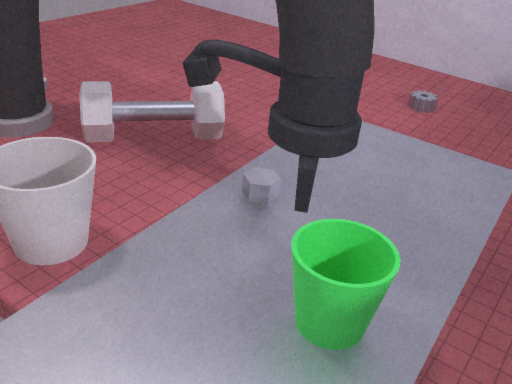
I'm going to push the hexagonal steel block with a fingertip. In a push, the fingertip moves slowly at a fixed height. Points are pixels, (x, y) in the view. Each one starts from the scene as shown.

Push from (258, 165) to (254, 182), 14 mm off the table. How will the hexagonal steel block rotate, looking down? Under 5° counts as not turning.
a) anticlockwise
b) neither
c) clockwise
a

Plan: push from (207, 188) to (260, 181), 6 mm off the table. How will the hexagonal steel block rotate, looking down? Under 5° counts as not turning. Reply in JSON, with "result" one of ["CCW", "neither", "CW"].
{"result": "CW"}

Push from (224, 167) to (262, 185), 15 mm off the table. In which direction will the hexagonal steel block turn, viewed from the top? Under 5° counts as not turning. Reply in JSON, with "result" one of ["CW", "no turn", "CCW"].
{"result": "CCW"}
